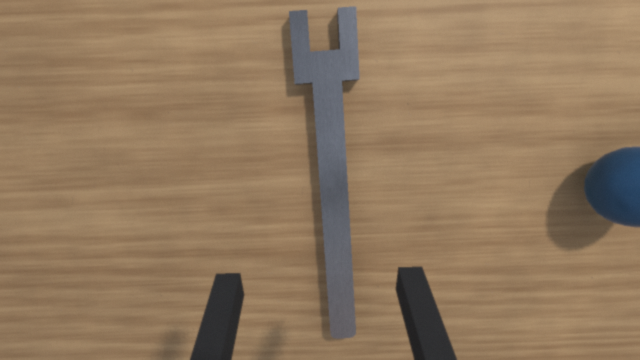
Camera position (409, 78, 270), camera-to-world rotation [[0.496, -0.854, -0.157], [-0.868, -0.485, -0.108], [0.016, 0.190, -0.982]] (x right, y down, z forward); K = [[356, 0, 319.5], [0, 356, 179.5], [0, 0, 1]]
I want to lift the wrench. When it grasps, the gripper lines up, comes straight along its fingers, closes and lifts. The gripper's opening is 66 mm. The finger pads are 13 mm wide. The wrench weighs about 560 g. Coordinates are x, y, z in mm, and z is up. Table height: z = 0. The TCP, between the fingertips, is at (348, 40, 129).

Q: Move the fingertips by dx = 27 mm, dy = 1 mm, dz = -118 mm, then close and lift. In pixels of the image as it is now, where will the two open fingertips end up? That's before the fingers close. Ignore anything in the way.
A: (289, 177) and (378, 174)

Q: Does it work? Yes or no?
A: Yes
